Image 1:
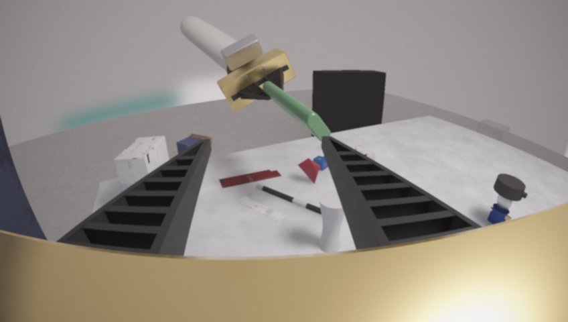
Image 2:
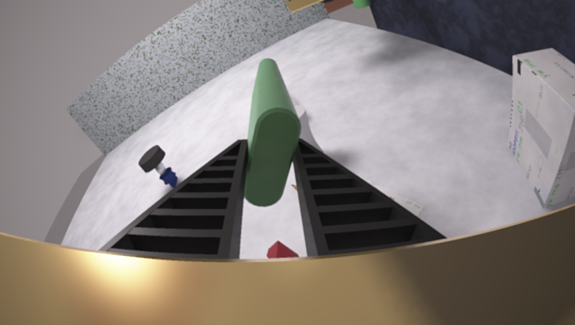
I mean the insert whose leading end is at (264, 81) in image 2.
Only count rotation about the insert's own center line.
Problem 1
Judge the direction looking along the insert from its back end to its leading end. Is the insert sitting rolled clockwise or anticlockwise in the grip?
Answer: clockwise

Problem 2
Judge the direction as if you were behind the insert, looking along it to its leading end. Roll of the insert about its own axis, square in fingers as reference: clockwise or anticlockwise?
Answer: clockwise

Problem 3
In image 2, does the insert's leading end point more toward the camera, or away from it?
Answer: away
